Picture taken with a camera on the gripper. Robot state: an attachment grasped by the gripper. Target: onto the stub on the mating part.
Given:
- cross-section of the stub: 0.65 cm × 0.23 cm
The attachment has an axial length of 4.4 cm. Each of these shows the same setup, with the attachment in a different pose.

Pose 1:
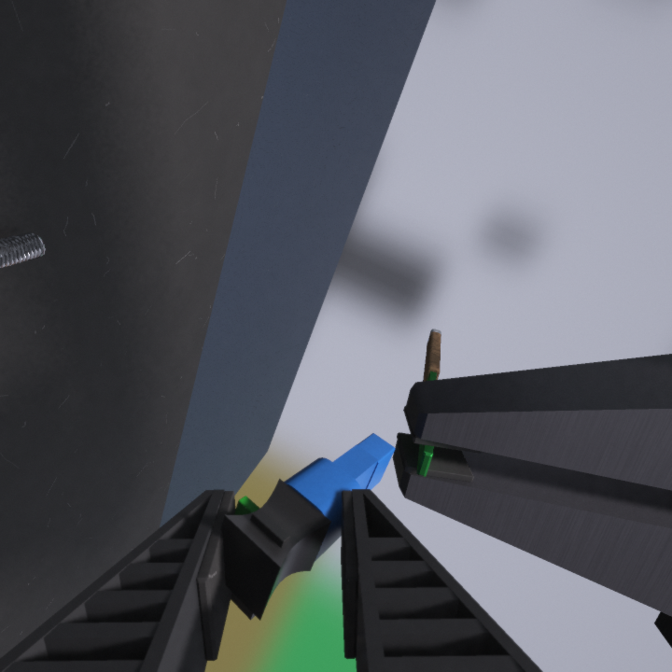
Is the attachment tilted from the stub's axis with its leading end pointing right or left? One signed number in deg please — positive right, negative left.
+21

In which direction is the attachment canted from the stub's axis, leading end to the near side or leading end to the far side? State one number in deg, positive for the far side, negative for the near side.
+1

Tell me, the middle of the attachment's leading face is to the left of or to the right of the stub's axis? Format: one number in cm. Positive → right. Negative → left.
-1.13
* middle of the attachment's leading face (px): [376, 457]
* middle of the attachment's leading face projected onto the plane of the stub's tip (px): [378, 452]
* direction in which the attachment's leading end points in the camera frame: [0.56, -0.19, 0.81]

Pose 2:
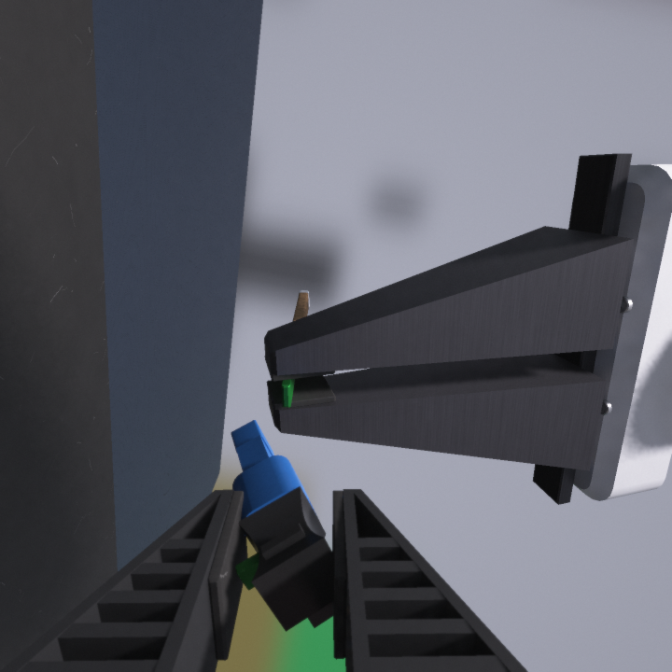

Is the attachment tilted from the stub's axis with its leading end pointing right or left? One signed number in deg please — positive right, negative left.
-18

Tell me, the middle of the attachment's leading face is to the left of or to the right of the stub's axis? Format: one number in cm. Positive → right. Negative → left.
-0.57
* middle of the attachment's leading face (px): [252, 442]
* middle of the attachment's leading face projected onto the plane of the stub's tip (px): [259, 416]
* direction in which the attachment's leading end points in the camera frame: [-0.35, -0.30, 0.89]

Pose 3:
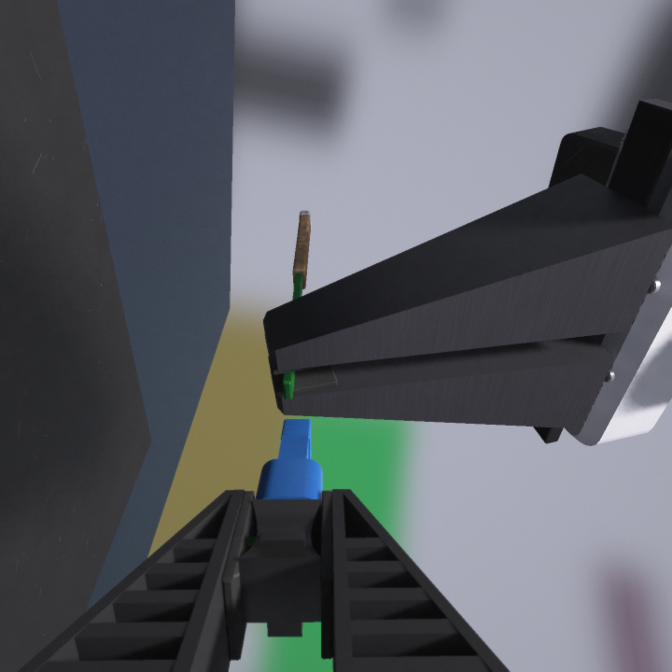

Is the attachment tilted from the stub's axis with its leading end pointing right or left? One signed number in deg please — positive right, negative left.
+2

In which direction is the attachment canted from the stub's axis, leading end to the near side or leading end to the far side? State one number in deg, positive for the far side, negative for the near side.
+20

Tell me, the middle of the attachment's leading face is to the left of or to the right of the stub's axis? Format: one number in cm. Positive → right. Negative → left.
+0.36
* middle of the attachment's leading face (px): [297, 438]
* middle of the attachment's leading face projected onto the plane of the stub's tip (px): [300, 398]
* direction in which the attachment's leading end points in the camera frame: [-0.02, -0.32, 0.95]

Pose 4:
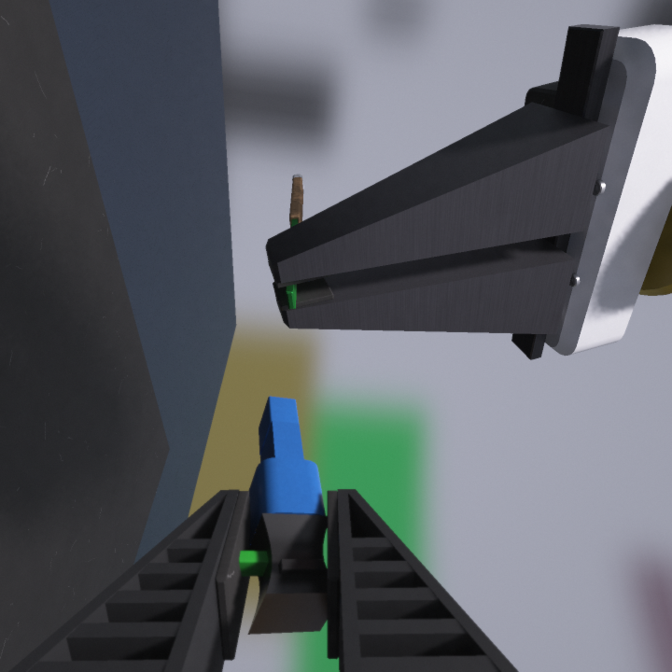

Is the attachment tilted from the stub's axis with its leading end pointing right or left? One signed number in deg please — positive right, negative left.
-7

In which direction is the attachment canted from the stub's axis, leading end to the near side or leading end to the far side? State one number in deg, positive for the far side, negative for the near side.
+2

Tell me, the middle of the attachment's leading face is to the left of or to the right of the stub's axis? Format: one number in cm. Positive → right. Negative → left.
-0.16
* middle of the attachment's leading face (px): [276, 413]
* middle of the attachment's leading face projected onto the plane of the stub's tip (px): [285, 308]
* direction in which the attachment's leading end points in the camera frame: [-0.17, -0.58, 0.80]

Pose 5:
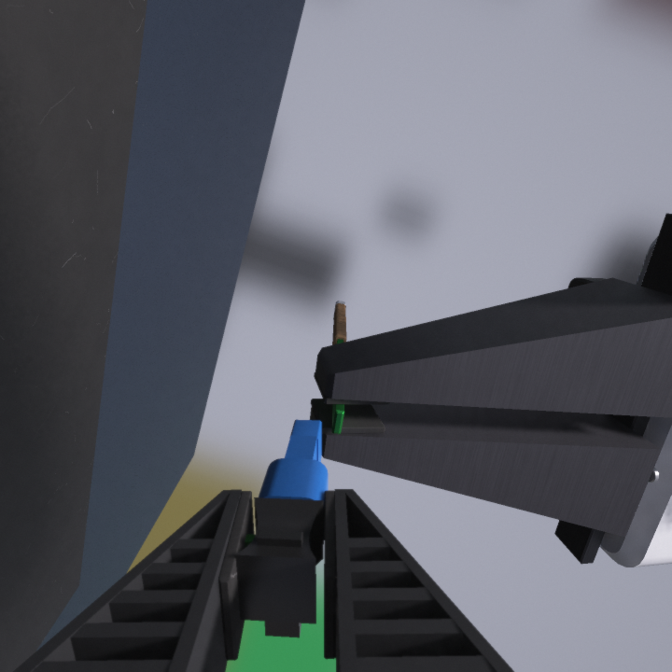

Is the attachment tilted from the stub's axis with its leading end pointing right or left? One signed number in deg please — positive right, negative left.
+2

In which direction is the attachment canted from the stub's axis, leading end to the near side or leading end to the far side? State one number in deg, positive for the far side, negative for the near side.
0

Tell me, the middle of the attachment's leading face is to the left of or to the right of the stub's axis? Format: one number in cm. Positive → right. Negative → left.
-0.70
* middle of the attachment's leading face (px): [308, 439]
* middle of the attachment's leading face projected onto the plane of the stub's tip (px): [308, 433]
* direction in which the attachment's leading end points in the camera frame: [0.05, -0.32, 0.95]
